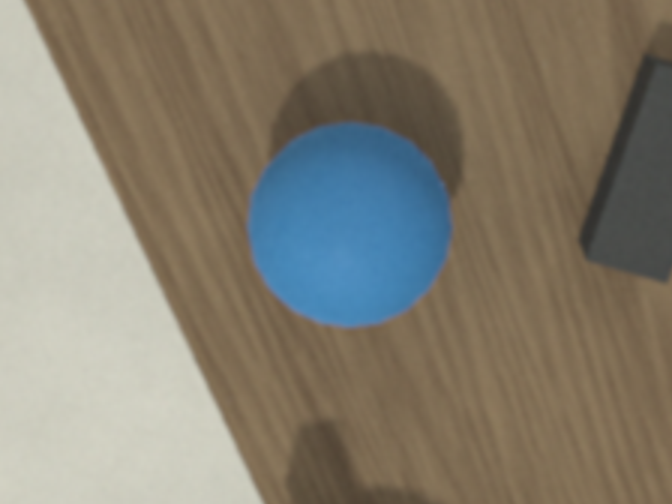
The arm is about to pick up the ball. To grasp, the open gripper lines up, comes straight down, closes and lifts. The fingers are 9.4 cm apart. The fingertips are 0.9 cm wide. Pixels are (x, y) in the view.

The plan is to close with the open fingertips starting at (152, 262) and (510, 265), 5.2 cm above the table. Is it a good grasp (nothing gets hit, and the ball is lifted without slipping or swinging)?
No
